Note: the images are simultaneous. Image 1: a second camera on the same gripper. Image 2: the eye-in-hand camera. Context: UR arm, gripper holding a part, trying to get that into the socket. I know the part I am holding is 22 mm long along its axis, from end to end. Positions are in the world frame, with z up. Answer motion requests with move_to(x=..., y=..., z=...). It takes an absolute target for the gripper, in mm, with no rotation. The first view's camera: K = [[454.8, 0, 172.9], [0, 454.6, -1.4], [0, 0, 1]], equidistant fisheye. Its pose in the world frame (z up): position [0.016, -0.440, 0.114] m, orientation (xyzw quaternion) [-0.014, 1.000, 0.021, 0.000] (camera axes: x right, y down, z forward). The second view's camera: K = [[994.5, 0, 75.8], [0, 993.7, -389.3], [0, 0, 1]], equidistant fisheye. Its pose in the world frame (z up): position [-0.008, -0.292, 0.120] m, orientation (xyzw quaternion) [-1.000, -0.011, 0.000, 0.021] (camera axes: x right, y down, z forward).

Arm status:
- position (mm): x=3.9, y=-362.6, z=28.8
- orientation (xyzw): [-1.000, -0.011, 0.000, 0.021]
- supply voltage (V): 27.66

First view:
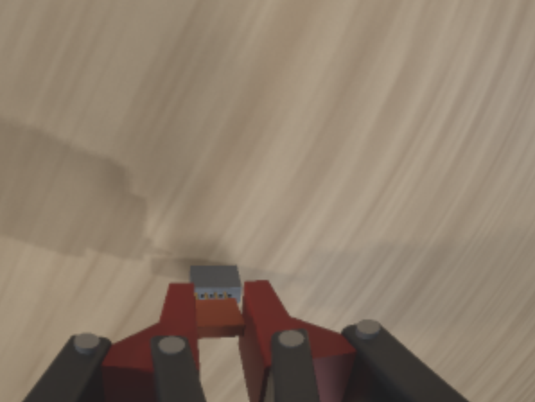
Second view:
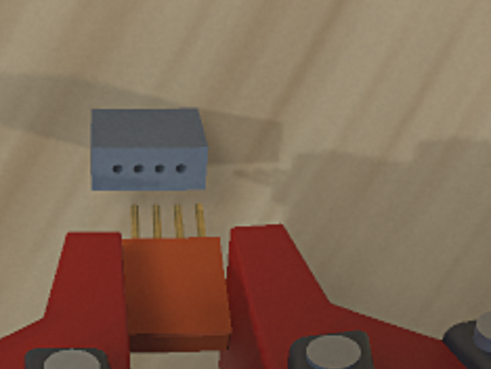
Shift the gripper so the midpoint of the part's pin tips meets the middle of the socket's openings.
move_to(x=1.9, y=-359.0, z=25.6)
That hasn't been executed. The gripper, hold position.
move_to(x=3.9, y=-362.6, z=28.8)
